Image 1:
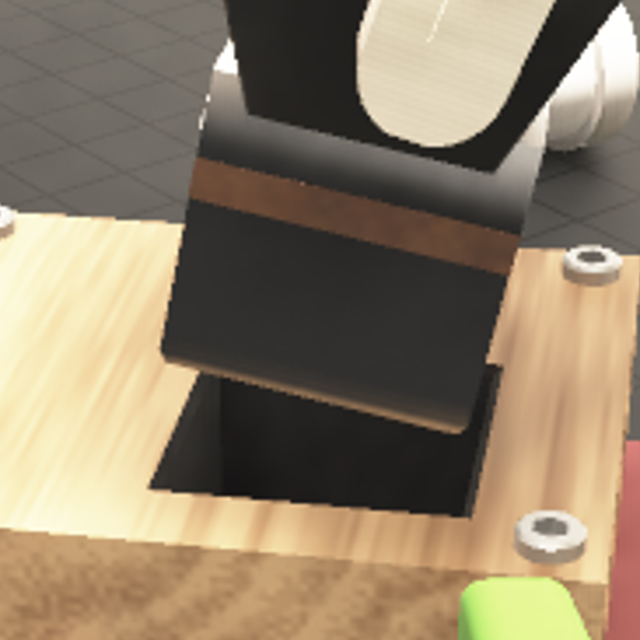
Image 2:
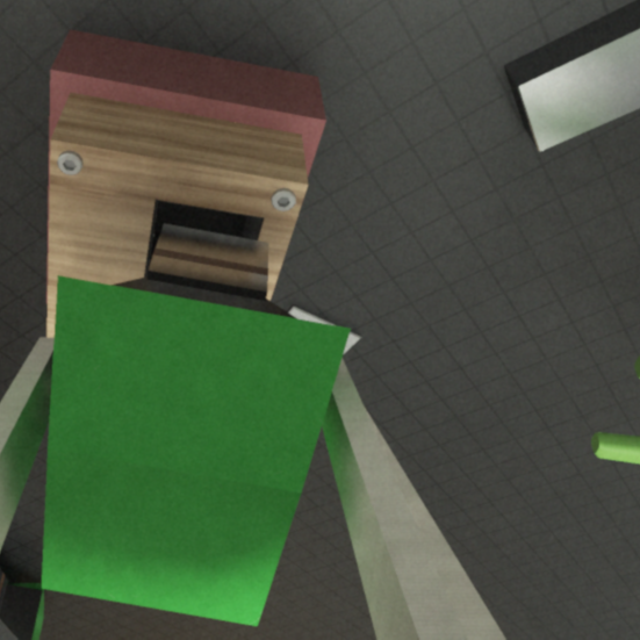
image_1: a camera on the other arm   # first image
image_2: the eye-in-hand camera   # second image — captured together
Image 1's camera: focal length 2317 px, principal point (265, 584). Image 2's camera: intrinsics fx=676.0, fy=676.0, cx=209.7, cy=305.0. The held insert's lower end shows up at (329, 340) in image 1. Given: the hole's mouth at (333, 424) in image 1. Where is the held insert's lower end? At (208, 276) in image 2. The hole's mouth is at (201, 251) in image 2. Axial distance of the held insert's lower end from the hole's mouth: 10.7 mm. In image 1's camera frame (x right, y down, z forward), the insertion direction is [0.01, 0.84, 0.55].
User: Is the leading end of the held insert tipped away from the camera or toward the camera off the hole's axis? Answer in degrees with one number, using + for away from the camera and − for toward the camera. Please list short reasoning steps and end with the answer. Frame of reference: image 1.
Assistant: If it were straight, the held insert would be seen about 63° from end-on
It's seen about 66° from end-on
Its tail end leans 66 - 63 = 3° away from the camera, so its leading end points toward the camera
=> -3

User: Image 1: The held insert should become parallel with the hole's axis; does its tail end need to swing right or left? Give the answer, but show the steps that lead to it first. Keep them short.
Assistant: Leading end at (329, 340)
10 mm back along its center line: (351, 245)
If it were straight, that would be at (330, 245)
The difference has a component of 21.4 px right
At about 10.61 px/mm, that's 21.4 / 10.61 = 2.0 mm
Its tail end leans asin(2.0 / 10) = 12° that way, so its leading end points left
=> Left

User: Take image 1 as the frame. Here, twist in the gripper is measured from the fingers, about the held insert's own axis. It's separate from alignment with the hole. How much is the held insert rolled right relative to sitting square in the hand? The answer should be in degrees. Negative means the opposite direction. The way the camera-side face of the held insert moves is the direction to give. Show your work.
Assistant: Across its leading end, its midline runs from (191, 306) to (468, 374)
Square in the fingers, that would run from (189, 315) to (468, 365)
So it's rolled about 9° left
=> -9

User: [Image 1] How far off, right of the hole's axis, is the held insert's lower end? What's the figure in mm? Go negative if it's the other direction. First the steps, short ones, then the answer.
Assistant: Leading end at (329, 340), hole at (333, 424)
Gap along the axis ≈ 10.7 mm
Pushed straight in, it lands at (328, 437)
Its miss has a component of 4.4 px left
Scale that way ≈ 10.04 px/mm
Offset = 4.4 / 10.04 = 0.4 mm
=> -0.4

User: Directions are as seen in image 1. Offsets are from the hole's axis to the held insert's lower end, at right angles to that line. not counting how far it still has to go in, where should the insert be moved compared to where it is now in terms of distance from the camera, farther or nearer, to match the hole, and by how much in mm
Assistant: farther, 2.6 mm

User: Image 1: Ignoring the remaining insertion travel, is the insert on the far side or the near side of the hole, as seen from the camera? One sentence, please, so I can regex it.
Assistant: It is on the near side.

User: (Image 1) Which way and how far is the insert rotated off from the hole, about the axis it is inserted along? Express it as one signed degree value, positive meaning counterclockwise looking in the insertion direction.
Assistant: +2°

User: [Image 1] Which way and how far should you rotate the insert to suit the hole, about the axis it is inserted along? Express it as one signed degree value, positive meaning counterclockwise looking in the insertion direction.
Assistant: -2°
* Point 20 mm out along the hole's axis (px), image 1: (335, 241)
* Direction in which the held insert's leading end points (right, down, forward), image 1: [-0.20, 0.85, 0.50]
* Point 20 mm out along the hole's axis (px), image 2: (197, 296)
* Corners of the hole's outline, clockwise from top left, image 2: (158, 202), (260, 219), (239, 294), (146, 280)
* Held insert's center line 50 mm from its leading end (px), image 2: (189, 384)
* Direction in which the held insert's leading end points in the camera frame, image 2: [0.08, -0.52, 0.85]
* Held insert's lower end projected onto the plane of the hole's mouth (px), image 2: (209, 252)
